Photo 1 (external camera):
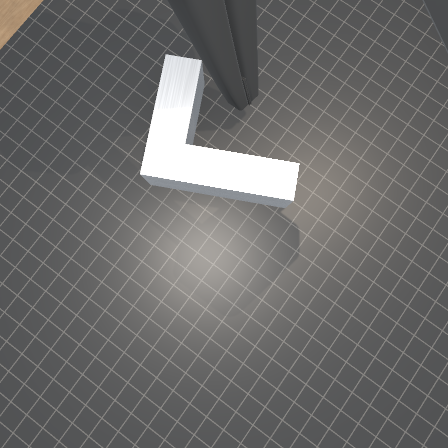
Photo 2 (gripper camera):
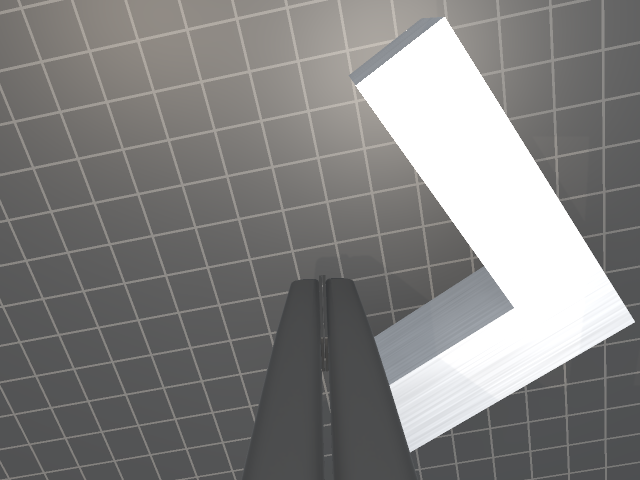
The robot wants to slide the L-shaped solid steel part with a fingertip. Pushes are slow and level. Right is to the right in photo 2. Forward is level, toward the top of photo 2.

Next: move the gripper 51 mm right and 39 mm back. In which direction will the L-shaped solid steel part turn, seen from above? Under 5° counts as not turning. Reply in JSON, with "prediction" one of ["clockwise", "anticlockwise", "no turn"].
{"prediction": "anticlockwise"}

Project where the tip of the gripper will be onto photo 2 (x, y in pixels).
(500, 413)

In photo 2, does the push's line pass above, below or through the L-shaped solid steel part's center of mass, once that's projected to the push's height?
Below it
